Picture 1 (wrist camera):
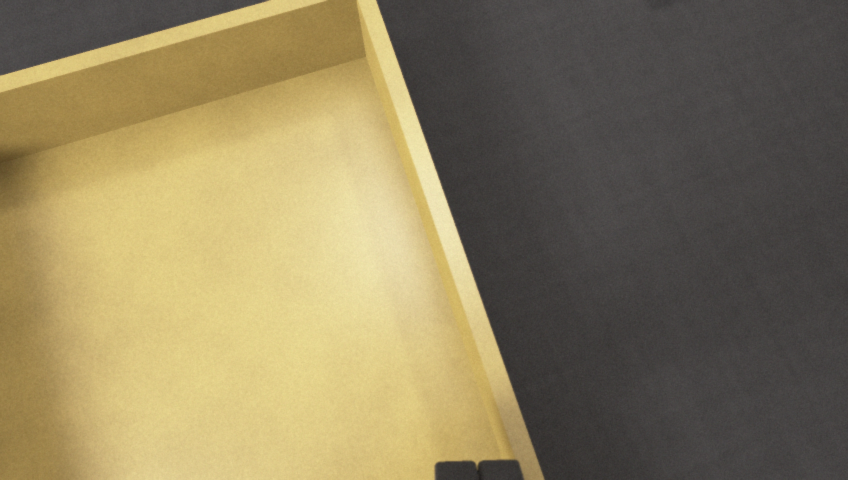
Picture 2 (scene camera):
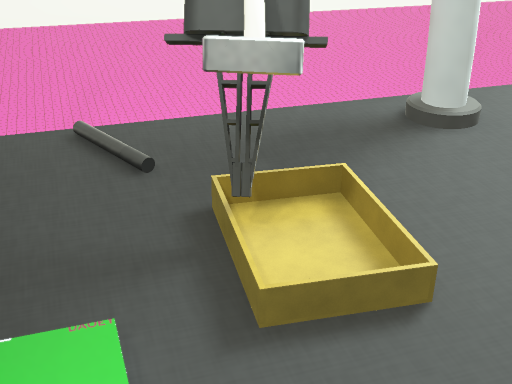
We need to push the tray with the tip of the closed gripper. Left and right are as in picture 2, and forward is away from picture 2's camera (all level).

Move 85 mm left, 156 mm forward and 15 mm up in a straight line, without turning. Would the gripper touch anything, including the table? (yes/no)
no
